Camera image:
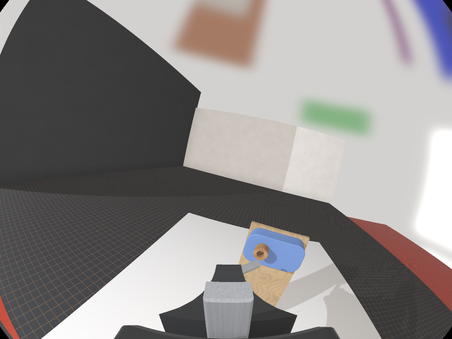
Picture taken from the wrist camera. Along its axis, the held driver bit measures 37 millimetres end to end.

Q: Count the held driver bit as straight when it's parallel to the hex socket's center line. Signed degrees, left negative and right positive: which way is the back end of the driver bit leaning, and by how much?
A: -32°
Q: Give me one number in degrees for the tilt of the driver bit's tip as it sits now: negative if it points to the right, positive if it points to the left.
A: -32°
